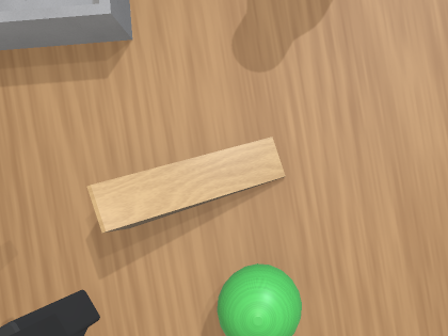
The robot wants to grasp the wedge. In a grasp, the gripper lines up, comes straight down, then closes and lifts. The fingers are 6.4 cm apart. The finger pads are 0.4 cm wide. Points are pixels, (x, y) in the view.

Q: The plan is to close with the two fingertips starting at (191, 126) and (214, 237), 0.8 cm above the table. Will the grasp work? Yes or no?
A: Yes
